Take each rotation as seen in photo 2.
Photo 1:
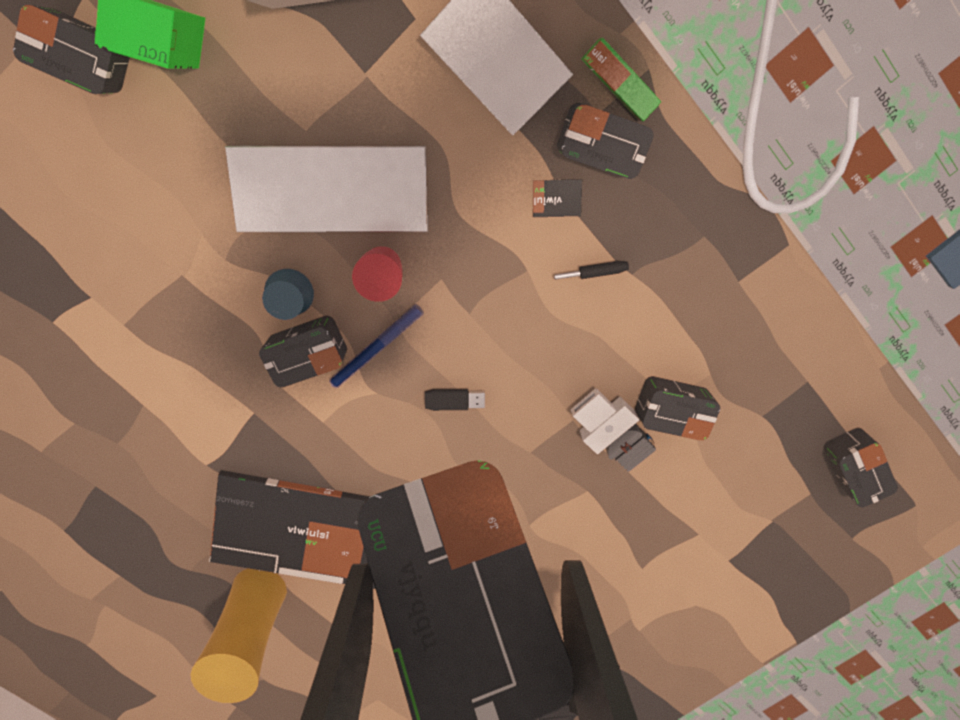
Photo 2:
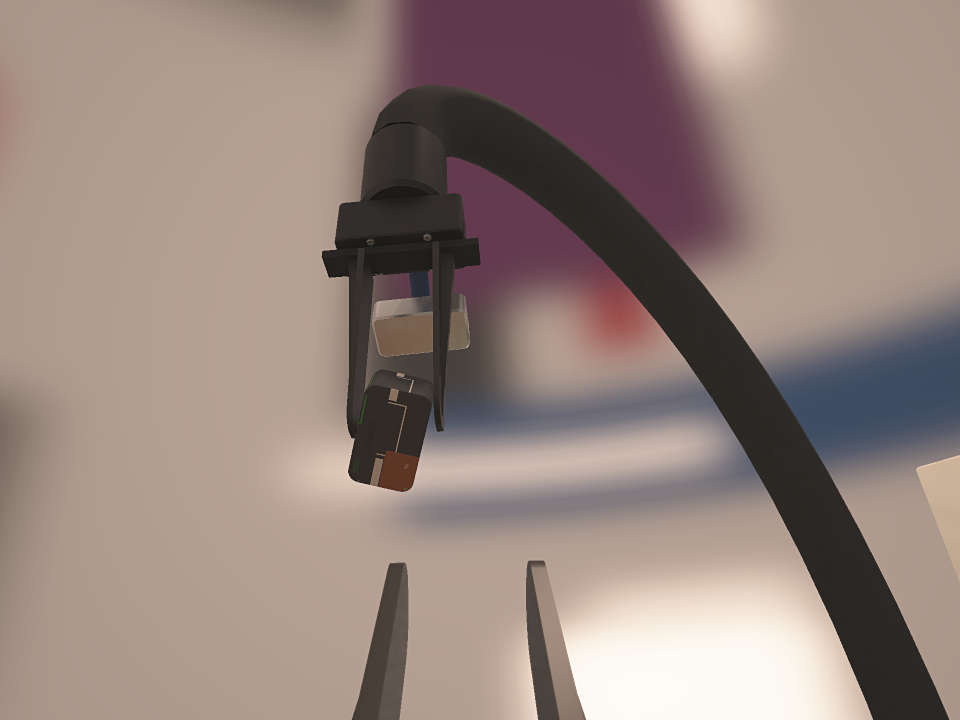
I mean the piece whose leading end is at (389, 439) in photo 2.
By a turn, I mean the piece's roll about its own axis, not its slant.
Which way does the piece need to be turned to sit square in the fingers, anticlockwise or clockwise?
anticlockwise

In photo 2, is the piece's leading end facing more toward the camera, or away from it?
toward
